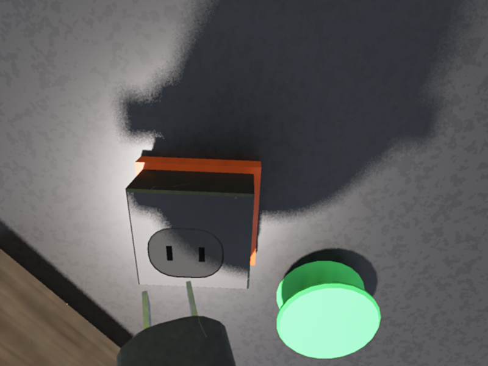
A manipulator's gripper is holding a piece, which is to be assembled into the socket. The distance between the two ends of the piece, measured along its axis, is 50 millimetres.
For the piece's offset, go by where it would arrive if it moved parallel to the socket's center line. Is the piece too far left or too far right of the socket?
left

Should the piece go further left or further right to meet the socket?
right

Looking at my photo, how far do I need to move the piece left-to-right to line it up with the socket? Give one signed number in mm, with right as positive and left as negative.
+1.8 mm

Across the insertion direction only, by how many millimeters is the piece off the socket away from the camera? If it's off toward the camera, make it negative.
-6.0 mm

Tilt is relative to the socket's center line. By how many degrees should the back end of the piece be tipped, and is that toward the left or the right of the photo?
21°, toward the left.

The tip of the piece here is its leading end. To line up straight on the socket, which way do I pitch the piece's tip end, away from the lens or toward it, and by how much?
Away from the lens, 4°
